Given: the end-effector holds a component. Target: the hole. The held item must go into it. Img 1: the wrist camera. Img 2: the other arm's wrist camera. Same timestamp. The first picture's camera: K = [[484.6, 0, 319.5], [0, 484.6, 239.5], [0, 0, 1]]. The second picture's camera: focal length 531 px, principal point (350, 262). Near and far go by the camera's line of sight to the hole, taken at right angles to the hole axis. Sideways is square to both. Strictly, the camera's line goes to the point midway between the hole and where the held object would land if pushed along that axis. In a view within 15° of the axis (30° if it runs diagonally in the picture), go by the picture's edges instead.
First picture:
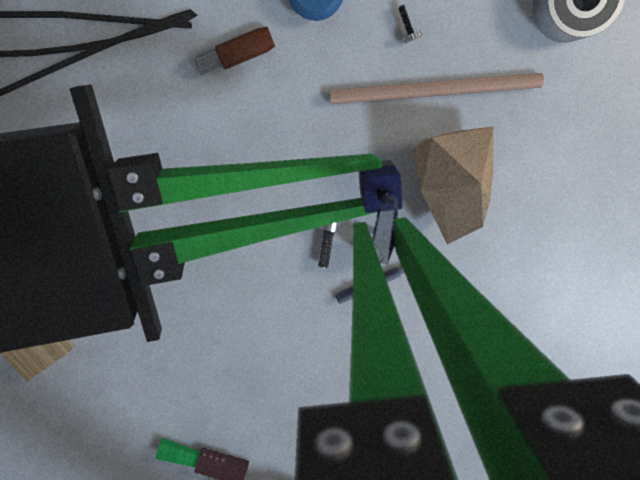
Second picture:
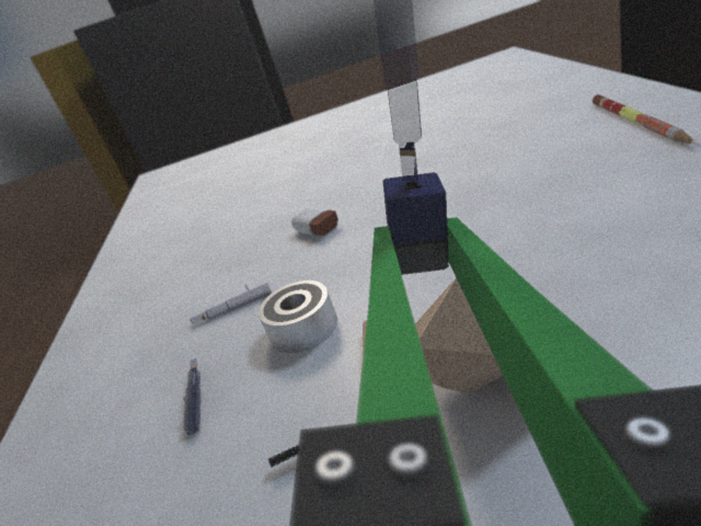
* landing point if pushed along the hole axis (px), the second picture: (412, 181)
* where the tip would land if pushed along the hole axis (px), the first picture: (389, 193)

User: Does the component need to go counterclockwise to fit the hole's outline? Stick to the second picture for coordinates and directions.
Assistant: Yes

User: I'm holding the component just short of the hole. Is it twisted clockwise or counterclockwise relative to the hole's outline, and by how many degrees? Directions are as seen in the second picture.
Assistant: Clockwise, 23 degrees.
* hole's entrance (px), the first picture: (382, 193)

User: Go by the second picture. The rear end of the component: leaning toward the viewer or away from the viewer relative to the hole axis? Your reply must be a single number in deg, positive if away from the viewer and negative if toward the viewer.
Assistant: -11

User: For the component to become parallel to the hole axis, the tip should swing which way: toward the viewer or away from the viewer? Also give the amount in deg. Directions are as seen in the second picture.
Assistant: toward, 11°
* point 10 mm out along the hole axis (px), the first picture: (386, 201)
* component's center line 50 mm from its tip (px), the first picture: (383, 237)
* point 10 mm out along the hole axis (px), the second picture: (410, 149)
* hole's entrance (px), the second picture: (412, 185)
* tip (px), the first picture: (390, 194)

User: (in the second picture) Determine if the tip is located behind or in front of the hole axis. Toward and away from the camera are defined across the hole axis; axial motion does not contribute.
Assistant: behind
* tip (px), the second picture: (412, 177)
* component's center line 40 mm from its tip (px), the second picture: (396, 28)

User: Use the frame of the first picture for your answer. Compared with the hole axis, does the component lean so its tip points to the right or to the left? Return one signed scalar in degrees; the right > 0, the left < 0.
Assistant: 9

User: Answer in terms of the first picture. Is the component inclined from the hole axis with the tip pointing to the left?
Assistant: no
